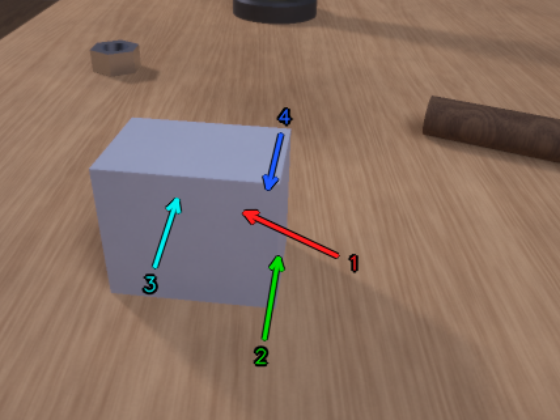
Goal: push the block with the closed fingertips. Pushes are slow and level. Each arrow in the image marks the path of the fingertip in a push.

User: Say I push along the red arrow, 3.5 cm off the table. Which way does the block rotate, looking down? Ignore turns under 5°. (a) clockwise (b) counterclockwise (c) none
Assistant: c
